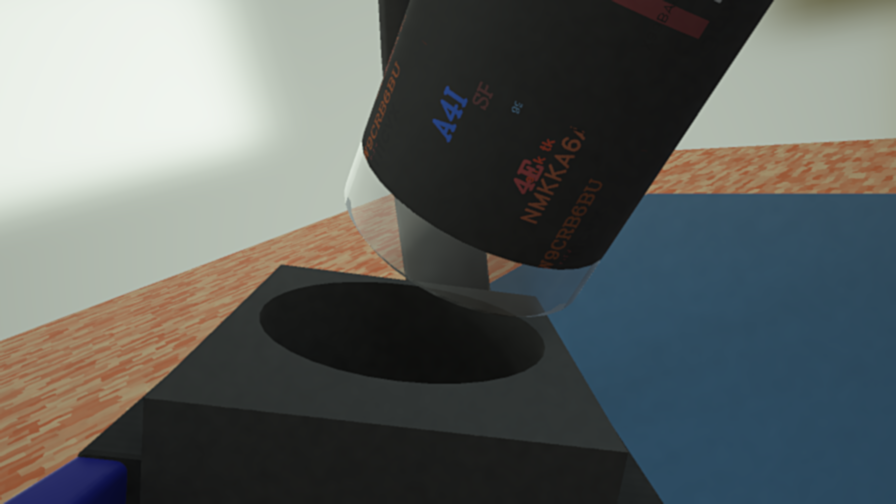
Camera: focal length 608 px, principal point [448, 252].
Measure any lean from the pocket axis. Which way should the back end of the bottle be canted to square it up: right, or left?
It should be canted left.
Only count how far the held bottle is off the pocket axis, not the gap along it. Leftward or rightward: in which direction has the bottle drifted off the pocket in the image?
Rightward
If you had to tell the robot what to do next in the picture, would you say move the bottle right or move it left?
I'd say move it left.
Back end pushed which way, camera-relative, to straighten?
Away from the camera.
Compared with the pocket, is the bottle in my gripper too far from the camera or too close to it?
It's too far from the camera.
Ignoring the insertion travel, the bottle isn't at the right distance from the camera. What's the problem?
It's too far from the camera.
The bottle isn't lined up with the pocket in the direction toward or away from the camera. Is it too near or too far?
Too far
